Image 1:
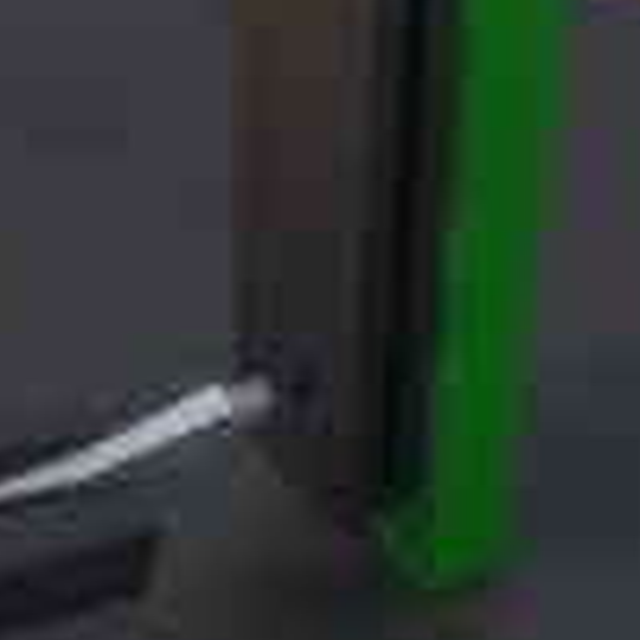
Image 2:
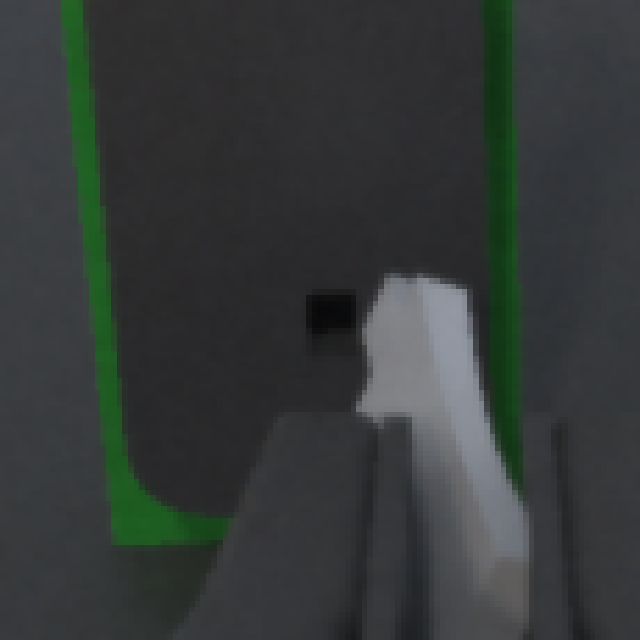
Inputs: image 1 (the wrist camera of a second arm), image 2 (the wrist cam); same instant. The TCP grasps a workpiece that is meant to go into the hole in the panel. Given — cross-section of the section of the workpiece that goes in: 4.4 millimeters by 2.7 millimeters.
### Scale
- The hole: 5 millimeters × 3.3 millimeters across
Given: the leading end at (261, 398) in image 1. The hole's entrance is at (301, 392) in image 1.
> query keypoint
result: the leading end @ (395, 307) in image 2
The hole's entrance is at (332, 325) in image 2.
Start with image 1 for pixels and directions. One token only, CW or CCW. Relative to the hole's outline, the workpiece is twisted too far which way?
CW

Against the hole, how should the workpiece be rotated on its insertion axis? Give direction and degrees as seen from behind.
Anticlockwise 25°

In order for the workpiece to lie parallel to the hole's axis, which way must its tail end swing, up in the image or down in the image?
Up

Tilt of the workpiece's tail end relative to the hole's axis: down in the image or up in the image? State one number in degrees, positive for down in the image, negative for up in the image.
+4

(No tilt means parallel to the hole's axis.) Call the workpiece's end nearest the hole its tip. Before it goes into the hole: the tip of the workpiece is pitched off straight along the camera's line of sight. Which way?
Away from the lens

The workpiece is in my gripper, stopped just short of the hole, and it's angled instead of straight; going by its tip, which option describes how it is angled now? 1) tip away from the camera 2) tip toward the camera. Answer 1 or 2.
1

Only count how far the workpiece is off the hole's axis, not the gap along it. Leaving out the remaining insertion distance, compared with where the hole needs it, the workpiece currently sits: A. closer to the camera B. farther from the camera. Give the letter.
A

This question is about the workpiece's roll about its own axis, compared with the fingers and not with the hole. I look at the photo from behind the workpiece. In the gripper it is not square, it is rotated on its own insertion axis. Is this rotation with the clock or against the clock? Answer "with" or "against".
with

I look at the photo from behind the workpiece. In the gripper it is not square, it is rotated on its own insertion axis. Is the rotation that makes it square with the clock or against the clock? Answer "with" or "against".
against
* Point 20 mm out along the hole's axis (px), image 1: (135, 453)
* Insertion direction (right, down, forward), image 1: [0.84, -0.37, 0.39]
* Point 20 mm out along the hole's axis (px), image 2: (334, 495)
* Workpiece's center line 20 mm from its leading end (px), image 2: (442, 483)
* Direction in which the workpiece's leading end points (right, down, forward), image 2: [-0.16, -0.39, 0.91]
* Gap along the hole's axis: 7.4 mm
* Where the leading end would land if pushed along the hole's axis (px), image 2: (392, 252)
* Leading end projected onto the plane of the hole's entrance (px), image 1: (323, 375)

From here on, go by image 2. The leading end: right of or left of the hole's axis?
Right

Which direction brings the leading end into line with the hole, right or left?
Left
